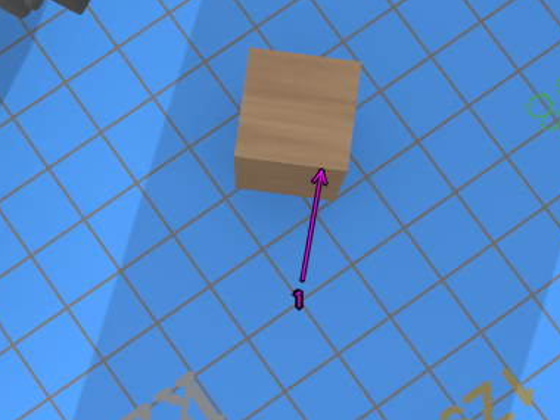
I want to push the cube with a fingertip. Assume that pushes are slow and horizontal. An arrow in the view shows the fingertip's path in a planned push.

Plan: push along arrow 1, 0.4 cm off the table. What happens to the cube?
It slides, and turns counterclockwise by about 20° (seen from above).
